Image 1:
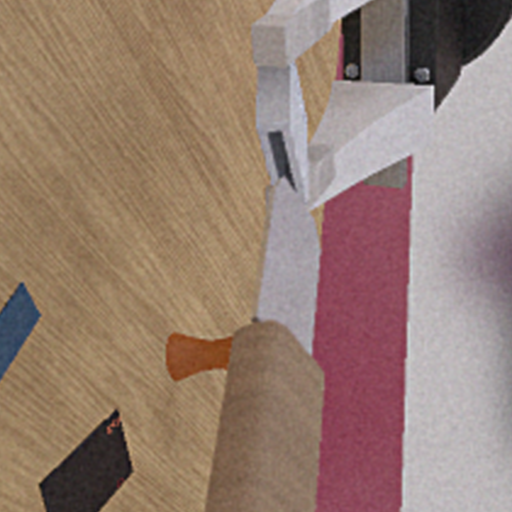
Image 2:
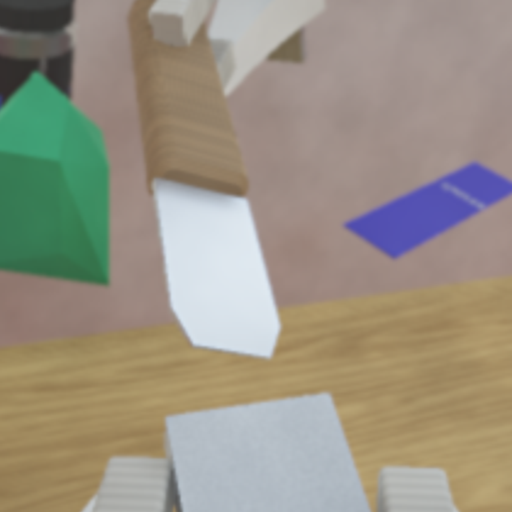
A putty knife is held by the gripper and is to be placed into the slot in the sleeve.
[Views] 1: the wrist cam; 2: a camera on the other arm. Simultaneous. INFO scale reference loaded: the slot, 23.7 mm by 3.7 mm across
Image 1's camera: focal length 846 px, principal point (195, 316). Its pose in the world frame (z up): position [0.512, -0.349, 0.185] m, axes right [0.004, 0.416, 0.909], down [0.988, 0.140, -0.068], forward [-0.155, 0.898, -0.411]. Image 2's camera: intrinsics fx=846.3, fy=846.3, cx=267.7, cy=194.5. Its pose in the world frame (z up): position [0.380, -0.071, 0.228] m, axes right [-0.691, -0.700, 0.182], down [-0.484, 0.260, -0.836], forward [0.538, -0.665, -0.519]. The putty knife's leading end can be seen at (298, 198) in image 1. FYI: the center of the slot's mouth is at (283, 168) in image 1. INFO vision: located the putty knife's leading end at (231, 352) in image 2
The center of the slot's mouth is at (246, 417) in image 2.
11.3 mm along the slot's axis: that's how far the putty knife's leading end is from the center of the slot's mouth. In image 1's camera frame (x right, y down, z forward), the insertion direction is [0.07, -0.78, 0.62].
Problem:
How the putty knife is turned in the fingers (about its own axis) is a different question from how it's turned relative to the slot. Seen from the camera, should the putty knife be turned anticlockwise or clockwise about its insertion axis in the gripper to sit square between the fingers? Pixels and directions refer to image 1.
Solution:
Clockwise
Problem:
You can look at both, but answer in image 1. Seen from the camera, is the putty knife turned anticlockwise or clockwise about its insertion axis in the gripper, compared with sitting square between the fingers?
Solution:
Anticlockwise
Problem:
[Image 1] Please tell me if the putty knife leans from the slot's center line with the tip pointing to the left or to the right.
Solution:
right
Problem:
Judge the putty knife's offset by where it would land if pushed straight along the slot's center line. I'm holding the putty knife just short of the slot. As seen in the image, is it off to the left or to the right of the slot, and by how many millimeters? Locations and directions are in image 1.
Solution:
To the right, 3.6 mm
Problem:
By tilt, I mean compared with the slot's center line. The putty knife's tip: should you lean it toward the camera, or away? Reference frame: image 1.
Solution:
toward
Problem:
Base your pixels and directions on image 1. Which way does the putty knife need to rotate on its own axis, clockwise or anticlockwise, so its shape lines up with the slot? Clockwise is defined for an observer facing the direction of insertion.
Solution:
clockwise
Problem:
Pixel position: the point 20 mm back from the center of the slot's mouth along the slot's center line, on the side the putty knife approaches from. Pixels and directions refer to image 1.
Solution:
(283, 224)
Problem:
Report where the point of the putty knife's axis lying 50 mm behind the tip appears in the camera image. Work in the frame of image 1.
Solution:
(279, 359)
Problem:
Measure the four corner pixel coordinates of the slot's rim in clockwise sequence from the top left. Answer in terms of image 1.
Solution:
(266, 132), (281, 130), (298, 201), (284, 203)
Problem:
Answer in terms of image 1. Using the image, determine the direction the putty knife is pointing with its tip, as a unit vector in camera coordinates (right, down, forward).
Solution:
[0.16, -0.74, 0.65]
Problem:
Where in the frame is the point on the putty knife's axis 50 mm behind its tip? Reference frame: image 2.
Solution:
(198, 184)
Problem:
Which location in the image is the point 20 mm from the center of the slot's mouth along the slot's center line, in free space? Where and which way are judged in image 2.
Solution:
(223, 327)
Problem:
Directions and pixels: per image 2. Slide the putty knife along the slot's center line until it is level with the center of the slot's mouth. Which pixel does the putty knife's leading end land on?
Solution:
(245, 405)
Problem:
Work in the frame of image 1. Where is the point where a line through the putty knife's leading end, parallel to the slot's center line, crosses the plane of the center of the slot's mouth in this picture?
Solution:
(297, 167)
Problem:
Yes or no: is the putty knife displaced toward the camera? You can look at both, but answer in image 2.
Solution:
Yes
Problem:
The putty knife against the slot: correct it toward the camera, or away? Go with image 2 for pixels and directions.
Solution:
away
